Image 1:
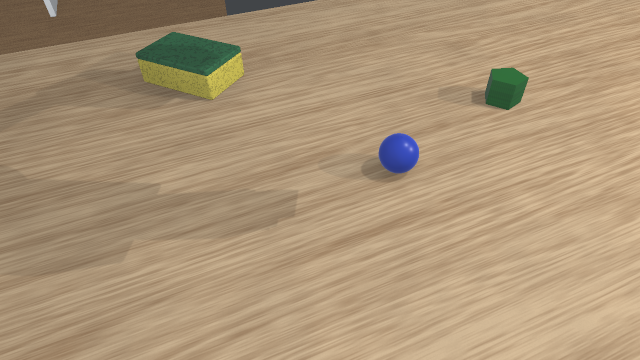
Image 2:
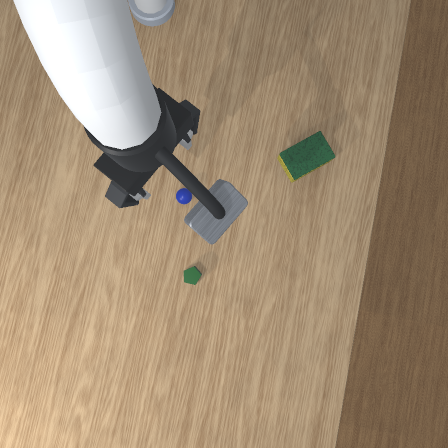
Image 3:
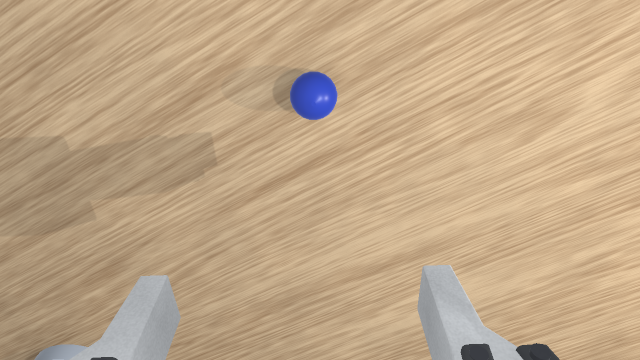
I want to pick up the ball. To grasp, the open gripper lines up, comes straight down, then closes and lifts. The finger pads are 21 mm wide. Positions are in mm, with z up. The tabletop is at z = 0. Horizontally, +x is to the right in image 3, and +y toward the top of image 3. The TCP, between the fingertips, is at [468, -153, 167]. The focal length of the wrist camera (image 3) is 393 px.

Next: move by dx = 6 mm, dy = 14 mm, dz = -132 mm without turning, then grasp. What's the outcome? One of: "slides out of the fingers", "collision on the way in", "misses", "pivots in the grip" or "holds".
misses
